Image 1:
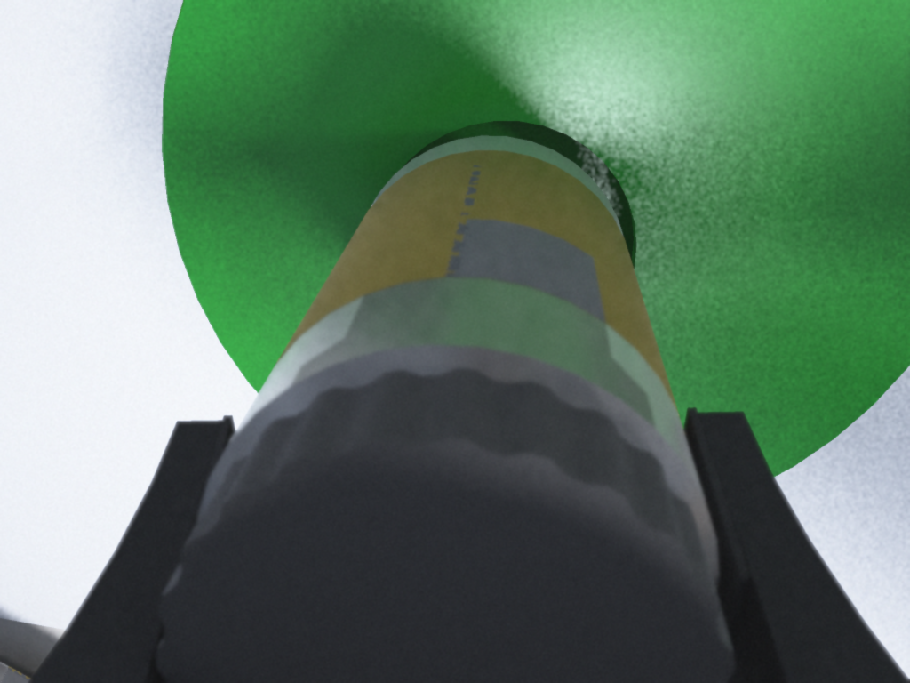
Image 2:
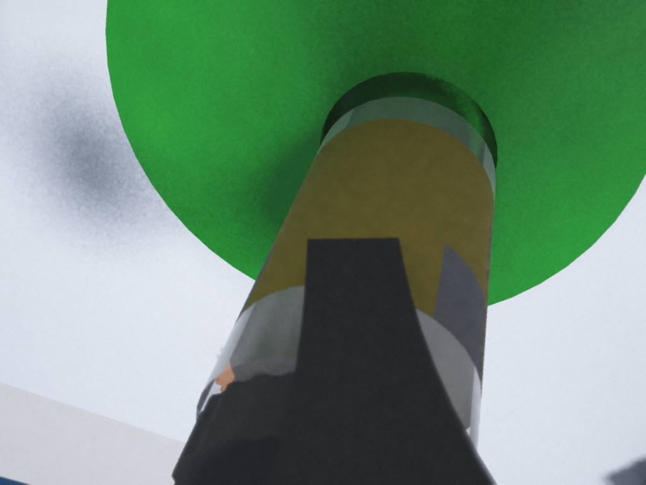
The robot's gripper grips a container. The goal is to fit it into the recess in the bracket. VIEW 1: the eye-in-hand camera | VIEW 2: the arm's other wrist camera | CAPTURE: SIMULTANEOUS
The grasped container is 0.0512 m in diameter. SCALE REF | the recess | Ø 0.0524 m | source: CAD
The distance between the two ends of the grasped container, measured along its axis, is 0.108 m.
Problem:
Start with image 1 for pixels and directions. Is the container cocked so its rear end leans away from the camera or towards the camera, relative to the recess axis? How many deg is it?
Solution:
Towards, 1°
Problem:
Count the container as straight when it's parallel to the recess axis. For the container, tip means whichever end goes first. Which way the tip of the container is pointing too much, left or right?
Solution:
It points too much to the right.
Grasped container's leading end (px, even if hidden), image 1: [491, 267]
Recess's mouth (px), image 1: [503, 253]
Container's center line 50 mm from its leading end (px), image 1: [477, 382]
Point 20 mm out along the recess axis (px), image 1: [505, 290]
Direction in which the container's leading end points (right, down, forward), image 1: [0.08, -0.40, 0.91]
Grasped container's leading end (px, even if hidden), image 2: [404, 175]
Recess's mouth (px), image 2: [406, 157]
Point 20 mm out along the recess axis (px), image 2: [396, 192]
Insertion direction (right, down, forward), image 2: [0.23, -0.58, 0.78]
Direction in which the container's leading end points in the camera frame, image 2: [0.24, -0.61, 0.76]
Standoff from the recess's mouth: 6 mm
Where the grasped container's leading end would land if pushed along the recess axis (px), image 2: [407, 164]
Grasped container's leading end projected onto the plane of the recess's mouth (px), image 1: [491, 256]
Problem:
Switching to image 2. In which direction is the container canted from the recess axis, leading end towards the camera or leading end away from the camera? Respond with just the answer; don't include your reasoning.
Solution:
Towards
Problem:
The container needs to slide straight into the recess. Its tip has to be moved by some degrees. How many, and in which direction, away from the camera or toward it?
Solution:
3 degrees, away from the camera.
